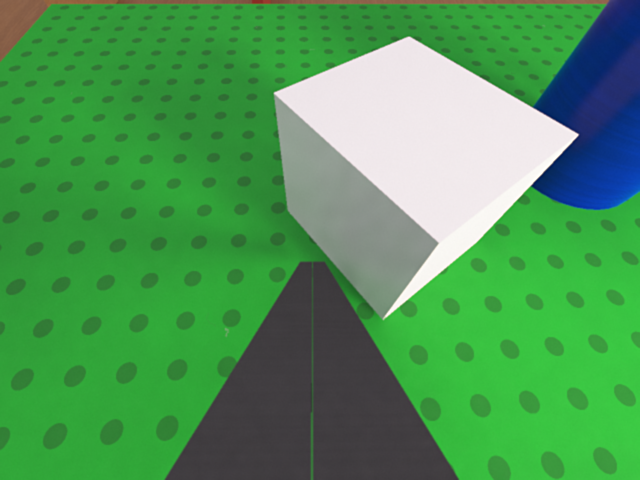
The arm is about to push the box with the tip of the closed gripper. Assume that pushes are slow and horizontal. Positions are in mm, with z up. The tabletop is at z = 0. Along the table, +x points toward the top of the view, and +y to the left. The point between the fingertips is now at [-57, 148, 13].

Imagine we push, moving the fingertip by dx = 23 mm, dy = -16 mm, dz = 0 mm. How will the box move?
It slides, and turns clockwise by about 5° (seen from above).
